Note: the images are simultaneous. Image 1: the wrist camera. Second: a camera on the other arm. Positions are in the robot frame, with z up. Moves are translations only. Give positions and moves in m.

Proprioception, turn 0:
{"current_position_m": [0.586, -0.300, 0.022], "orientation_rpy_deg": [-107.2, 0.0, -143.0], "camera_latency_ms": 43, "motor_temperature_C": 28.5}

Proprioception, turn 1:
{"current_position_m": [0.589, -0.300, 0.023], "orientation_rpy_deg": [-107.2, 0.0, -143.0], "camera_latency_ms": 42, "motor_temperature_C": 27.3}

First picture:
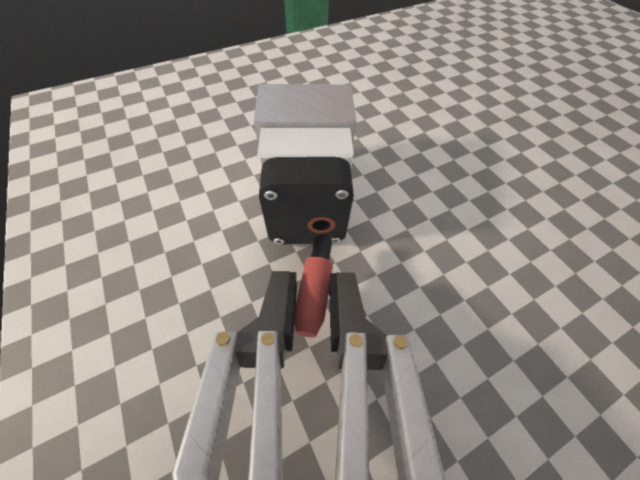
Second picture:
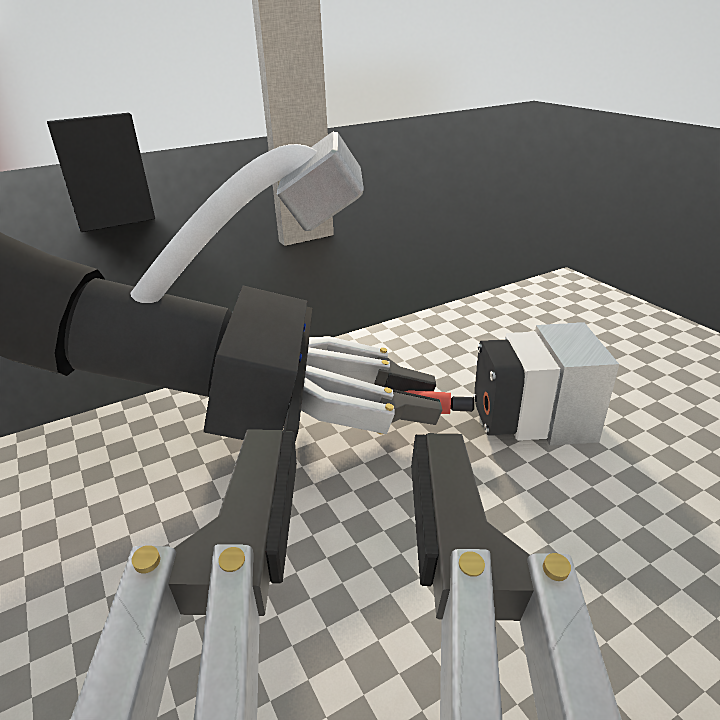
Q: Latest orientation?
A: [-107.2, 0.0, -143.0]
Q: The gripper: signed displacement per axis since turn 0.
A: [0.003, 0.000, 0.001]
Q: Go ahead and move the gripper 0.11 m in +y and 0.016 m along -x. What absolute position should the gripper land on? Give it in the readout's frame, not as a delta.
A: [0.573, -0.190, 0.023]
